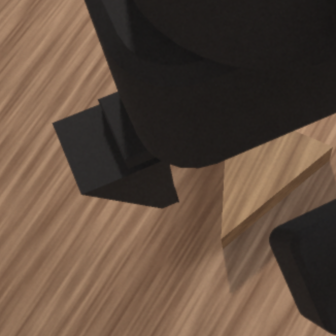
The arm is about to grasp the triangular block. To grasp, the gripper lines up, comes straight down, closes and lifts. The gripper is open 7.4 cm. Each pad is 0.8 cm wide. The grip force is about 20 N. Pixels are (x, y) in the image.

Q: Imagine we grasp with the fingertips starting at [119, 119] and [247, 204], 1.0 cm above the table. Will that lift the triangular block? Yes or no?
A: No
